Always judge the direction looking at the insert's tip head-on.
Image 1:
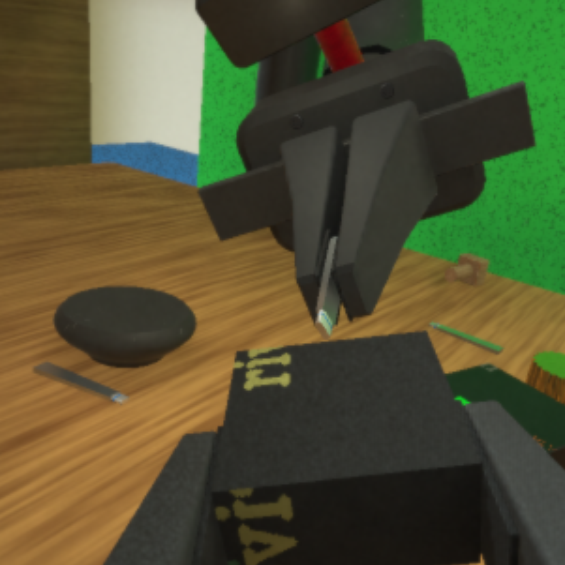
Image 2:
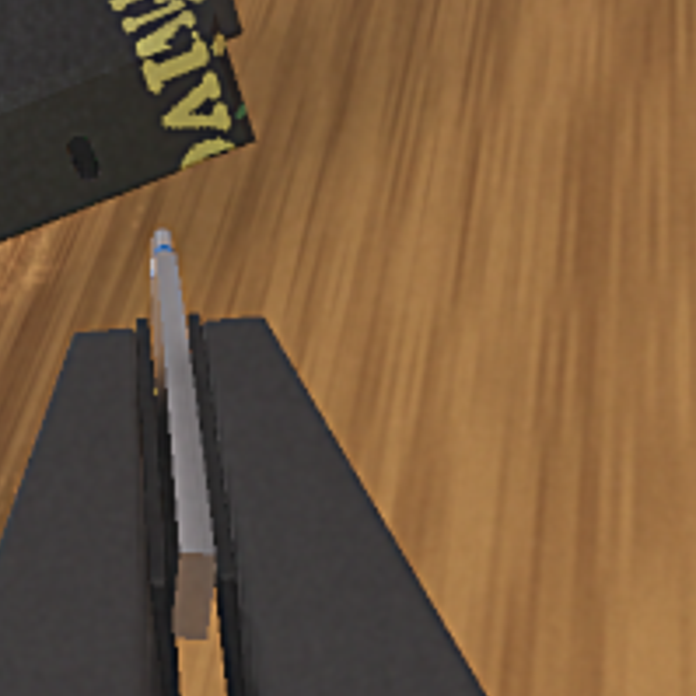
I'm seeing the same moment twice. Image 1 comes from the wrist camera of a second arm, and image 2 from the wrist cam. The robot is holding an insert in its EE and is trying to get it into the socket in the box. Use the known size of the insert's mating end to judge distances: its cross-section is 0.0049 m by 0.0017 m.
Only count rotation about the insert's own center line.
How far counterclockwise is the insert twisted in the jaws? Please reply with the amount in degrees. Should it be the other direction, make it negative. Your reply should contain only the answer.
+9
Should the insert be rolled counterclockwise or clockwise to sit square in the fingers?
clockwise
